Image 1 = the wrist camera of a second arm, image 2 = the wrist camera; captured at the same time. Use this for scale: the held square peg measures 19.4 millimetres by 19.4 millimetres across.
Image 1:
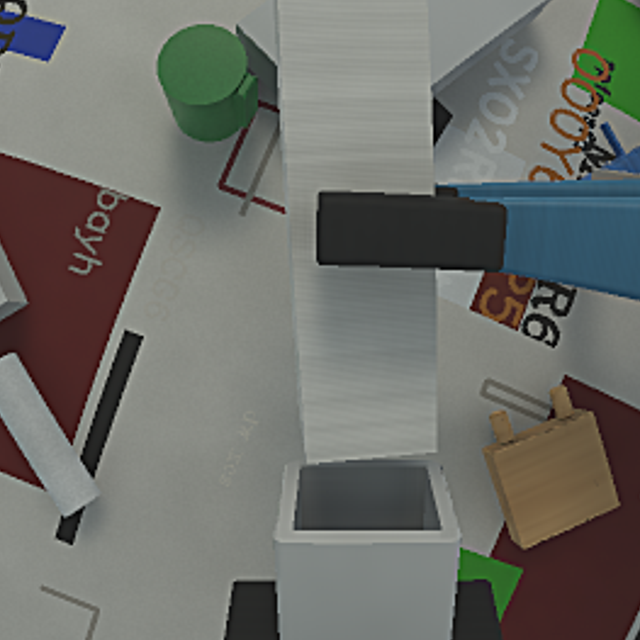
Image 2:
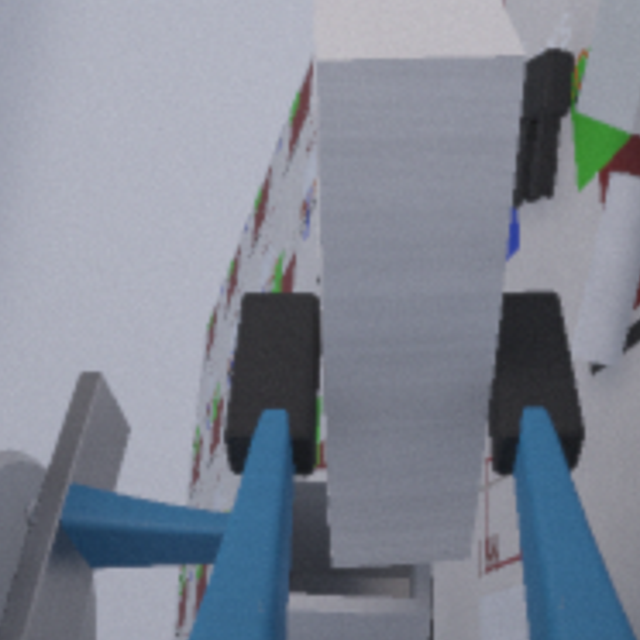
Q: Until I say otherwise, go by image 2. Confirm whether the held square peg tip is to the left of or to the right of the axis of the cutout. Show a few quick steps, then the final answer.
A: Tip at (395, 511), cutout at (344, 537)
Gap along the axis ≈ 7.3 mm
Pushed straight in, it lands at (394, 537)
Its miss has a component of 49.7 px to the right
Scale that way ≈ 6.63 px/mm
Offset = 49.7 / 6.63 = 7.5 mm
So: right

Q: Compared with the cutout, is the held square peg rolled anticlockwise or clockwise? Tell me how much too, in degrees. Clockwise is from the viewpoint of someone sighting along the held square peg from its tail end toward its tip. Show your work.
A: Across its tip, its midline runs from (328, 514) to (461, 506)
Matched to the cutout, that would run from (328, 508) to (461, 512)
So it's rolled about 6° anticlockwise
So: anticlockwise, 6 degrees

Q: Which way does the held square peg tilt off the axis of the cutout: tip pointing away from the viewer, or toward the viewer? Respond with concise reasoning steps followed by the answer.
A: Tip at (395, 511)
50 mm back along its center line: (404, 246)
If it were straight, that would be at (402, 259)
The difference has a component of 13.4 px away from the viewer
At about 5.74 px/mm, that's 13.4 / 5.74 = 2.3 mm
Its tail end leans asin(2.3 / 50) = 3° that way, so its tip points toward the viewer
So: toward
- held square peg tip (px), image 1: (363, 433)
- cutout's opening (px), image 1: (365, 495)
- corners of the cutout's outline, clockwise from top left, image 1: (300, 466), (426, 466), (442, 530), (292, 530)
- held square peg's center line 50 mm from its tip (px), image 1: (349, 108)
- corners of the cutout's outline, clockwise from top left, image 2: (281, 479), (415, 484), (414, 598), (267, 592)
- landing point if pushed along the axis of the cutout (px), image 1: (362, 474)

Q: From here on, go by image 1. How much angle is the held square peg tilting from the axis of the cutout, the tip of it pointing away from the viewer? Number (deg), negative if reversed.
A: 0
